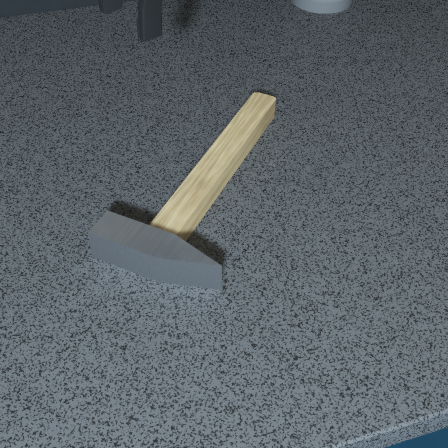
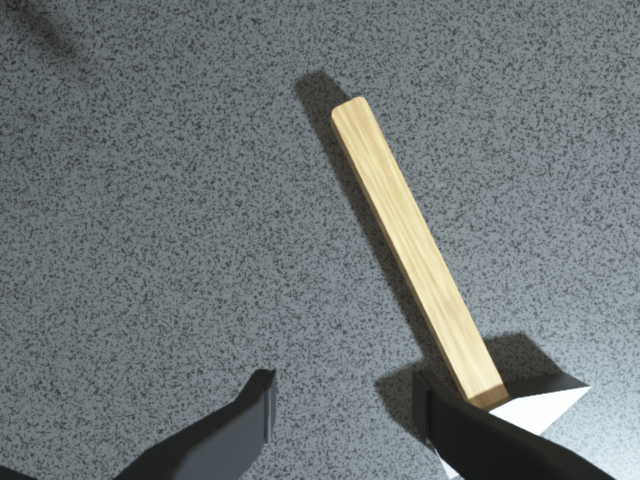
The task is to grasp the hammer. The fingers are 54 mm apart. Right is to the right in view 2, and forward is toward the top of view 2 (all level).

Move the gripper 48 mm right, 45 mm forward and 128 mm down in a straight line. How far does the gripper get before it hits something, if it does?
All the way
